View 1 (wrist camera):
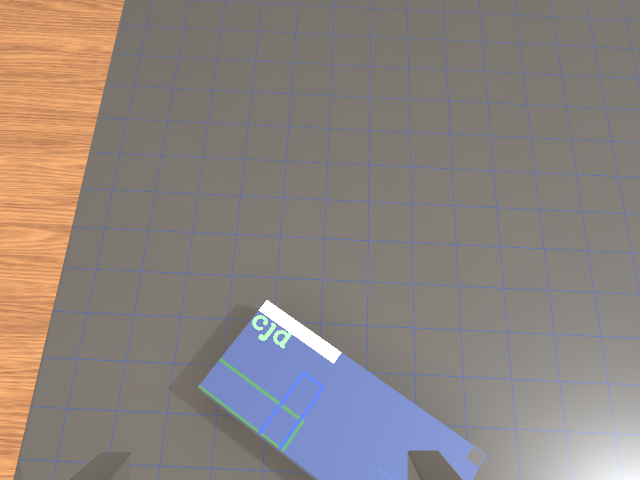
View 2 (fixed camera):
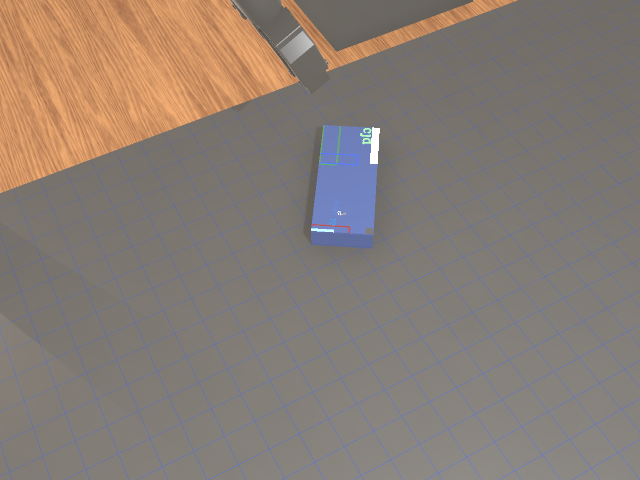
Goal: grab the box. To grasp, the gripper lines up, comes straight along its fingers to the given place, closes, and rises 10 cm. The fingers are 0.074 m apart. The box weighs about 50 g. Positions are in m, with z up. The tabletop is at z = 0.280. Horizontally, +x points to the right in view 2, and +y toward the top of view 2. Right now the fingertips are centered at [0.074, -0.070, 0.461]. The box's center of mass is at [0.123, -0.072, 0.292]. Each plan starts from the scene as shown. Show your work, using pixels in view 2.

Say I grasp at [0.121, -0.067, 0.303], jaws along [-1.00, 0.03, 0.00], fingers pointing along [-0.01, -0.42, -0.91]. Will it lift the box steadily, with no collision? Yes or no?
Open fingertips: [308, 172] and [380, 173]
Their height above the table: 0.023 m
Way in: clear.
The fingers overlap it by 0.005 m from their tips.
Width at the pads: 0.060 m
Once gripped, the pads press on it head-on.
Weight: about 50 g
Center of mass: [346, 184]
The pads can hold that.
Answer: Yes

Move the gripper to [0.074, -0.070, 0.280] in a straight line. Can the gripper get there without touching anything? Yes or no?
Path of the gripper's tip: [294, 55] to [300, 189]
Height above the table: 0.181 m to 0.000 m
After 0.153 m, a finger hits the box at [313, 207].
Answer: No

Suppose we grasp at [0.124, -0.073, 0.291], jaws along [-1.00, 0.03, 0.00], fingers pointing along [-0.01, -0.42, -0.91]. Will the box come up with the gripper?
Open fingertips: [311, 184] and [383, 185]
Their height above the table: 0.011 m
Way in: clear.
The fingers overlap it by 0.018 m from their tips.
Width at the pads: 0.061 m
Once gripped, the pads press on it head-on.
Weight: about 50 g
Center of mass: [346, 184]
The pads can hold that.
Answer: Yes
